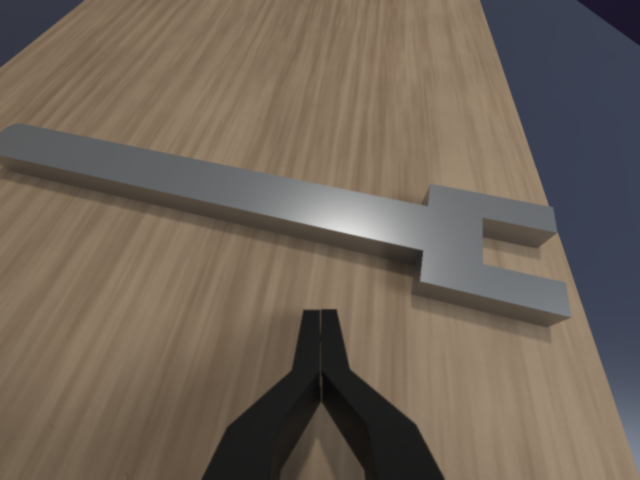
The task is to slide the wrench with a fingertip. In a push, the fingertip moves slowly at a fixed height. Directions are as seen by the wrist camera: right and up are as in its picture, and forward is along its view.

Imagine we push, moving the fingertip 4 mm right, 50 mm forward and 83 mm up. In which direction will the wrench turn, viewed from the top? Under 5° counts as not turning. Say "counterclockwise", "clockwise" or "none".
counterclockwise

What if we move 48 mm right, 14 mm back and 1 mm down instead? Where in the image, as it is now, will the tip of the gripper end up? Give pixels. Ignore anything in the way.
(464, 338)

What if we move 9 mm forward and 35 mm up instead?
(320, 232)

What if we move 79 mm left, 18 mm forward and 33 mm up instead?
(140, 236)
